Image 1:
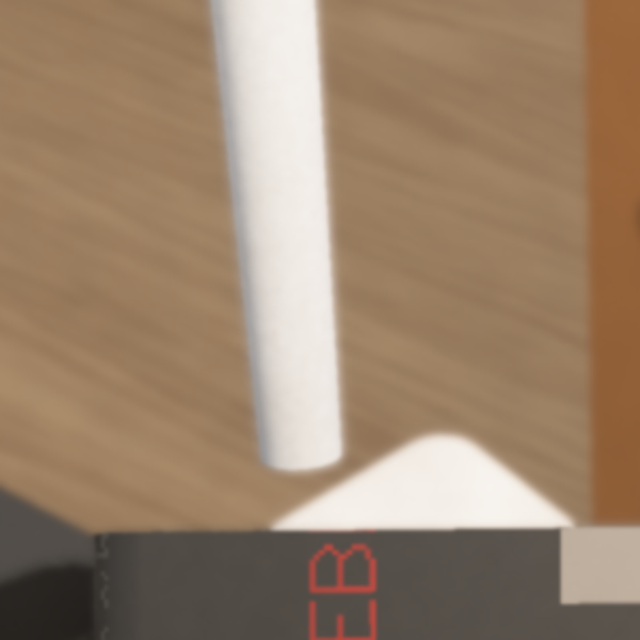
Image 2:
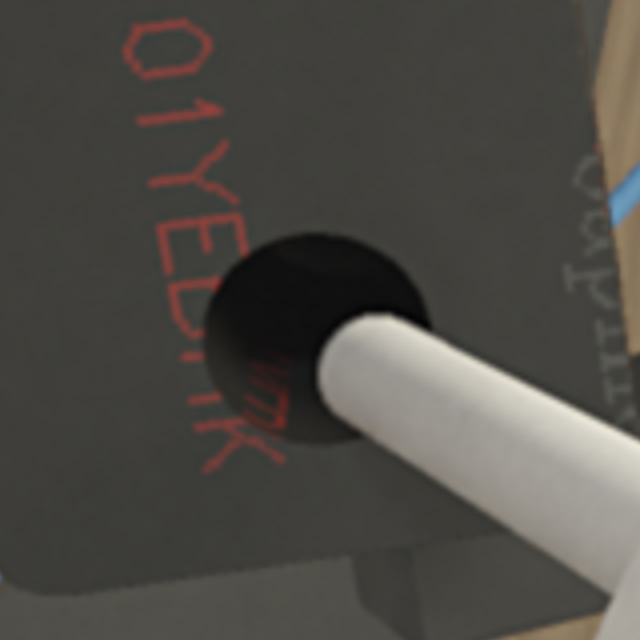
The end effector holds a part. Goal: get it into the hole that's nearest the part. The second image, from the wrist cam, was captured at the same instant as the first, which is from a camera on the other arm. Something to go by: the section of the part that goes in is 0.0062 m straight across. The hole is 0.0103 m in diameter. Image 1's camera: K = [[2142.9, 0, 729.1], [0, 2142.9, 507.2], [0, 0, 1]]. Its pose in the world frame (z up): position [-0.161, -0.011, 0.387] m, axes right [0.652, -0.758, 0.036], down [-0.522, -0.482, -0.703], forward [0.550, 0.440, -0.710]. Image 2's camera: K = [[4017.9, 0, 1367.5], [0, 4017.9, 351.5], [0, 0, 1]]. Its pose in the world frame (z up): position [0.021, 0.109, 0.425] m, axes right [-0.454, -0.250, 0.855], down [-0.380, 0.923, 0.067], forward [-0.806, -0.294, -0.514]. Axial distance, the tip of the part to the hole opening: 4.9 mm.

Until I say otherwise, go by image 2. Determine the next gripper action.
Tilt the part's rear end 23.2° to the left and 6.5° away from the viewer, pivoting on its tip. Shift the part 2.5 mm to the left. Then slide it straight in.
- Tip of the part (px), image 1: [301, 455]
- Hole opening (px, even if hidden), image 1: [313, 535]
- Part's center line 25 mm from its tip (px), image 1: [266, 45]
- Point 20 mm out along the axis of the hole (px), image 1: [312, 218]
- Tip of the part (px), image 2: [372, 370]
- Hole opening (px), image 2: [317, 339]
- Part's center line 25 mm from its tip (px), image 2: [618, 512]
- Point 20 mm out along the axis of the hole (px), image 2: [300, 489]
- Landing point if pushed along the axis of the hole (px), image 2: [375, 337]
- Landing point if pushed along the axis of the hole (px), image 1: [301, 534]
